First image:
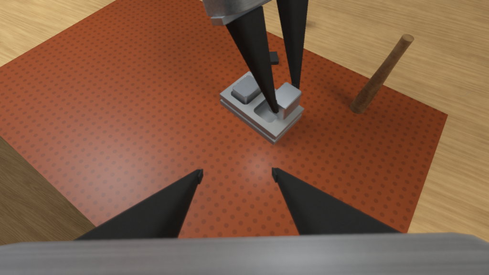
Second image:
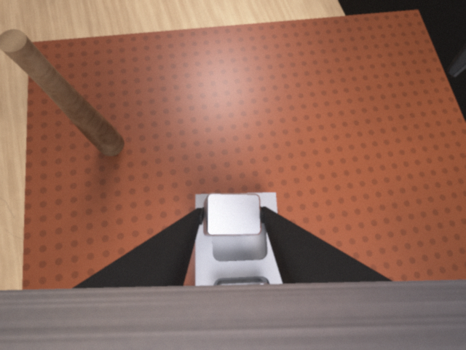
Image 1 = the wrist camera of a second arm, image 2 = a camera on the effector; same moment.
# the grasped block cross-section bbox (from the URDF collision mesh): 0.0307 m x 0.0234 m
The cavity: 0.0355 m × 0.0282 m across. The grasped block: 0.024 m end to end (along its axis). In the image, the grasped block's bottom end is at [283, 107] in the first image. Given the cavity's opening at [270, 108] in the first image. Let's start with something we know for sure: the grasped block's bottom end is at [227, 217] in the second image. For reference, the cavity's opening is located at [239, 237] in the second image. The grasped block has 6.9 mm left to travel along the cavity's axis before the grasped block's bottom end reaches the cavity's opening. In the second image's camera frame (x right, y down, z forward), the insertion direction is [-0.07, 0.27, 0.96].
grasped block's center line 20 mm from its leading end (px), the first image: [285, 96]
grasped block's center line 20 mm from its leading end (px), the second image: [233, 214]
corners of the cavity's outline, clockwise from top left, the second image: [211, 216], [265, 215], [268, 259], [212, 261]
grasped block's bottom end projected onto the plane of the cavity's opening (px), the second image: [227, 218]
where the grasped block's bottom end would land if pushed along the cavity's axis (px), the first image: [282, 110]

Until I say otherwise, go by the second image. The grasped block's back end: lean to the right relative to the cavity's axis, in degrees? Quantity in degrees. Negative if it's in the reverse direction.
6

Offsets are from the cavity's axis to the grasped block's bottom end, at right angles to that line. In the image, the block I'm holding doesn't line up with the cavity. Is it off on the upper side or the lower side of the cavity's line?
upper

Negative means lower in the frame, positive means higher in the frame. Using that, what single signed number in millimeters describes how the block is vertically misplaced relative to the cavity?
+12.2 mm

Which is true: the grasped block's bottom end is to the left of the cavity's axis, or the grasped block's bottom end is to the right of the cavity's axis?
left

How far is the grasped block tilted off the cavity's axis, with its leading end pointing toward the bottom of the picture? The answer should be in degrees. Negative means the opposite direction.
-2
